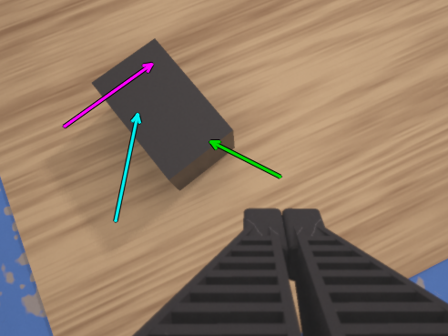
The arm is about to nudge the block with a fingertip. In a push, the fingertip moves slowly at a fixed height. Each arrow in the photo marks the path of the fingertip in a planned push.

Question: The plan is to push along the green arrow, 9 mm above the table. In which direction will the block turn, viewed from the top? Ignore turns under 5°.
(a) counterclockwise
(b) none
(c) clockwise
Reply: b
